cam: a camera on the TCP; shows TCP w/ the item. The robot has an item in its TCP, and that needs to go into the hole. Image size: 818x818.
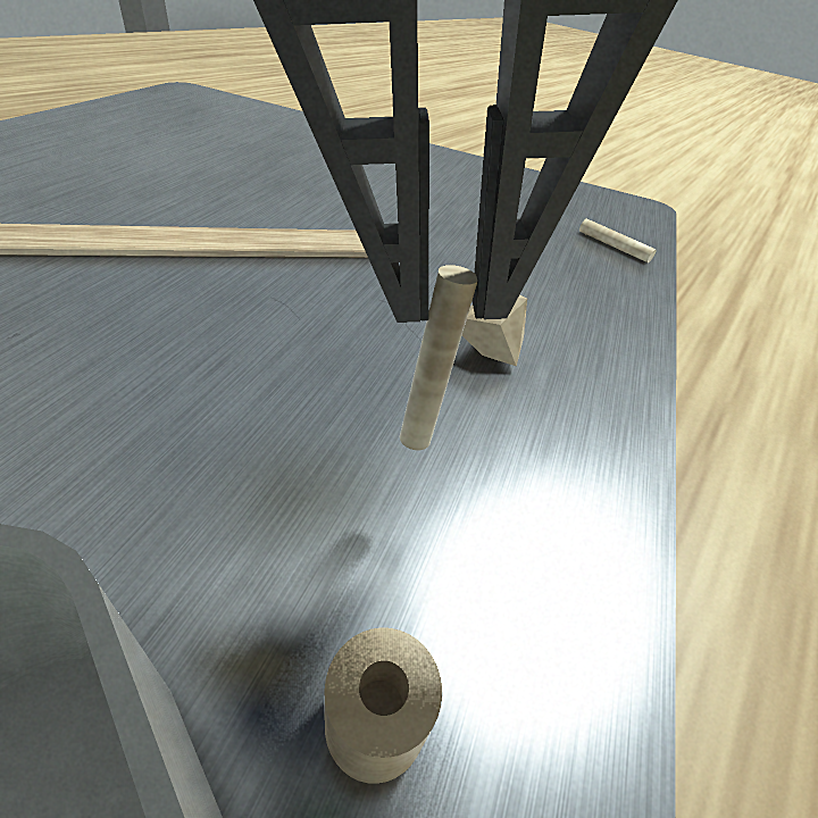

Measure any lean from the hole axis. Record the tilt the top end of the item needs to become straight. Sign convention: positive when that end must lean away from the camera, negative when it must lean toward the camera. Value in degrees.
-4°
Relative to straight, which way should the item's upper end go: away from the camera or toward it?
Its upper end should go toward the camera.
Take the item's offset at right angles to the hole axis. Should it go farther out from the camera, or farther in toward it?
Farther in toward the camera, 42 mm.
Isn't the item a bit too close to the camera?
No
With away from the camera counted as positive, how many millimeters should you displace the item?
-42 mm
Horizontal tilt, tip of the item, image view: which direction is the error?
Left
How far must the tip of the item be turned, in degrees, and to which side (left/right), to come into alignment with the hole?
3 degrees, right
